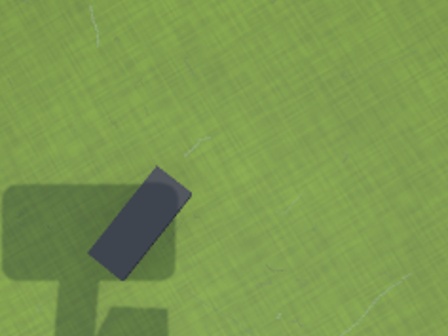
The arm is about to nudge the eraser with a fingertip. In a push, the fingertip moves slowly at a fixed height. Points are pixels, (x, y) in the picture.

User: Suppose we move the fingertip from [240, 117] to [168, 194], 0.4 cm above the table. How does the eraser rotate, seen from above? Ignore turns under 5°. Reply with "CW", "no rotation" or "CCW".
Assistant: no rotation
